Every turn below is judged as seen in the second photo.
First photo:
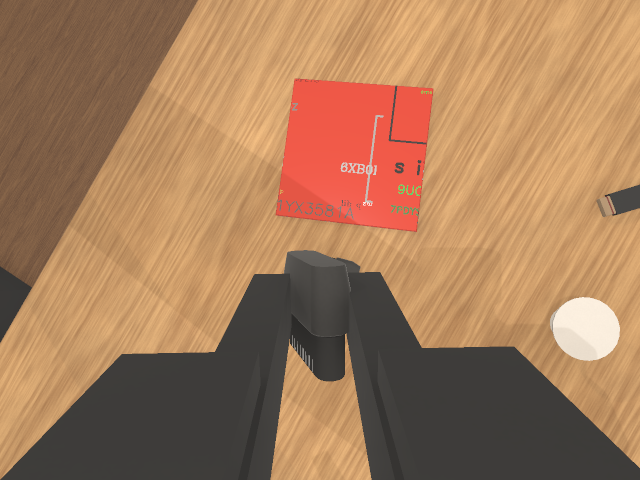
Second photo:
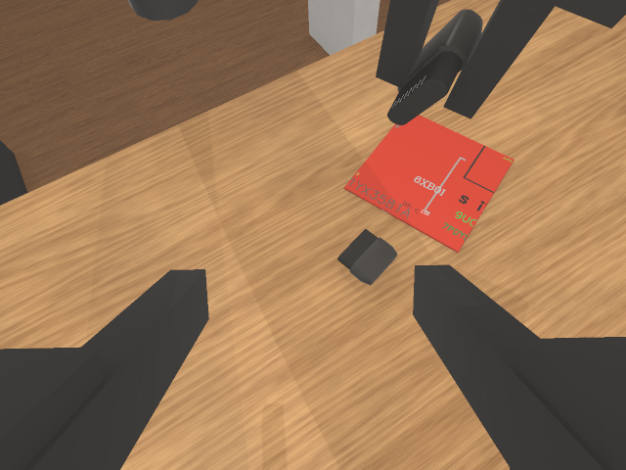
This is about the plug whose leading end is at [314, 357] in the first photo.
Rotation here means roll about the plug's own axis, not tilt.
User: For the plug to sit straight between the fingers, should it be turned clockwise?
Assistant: no
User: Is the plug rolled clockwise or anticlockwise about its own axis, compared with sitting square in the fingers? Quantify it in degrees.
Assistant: 19° clockwise
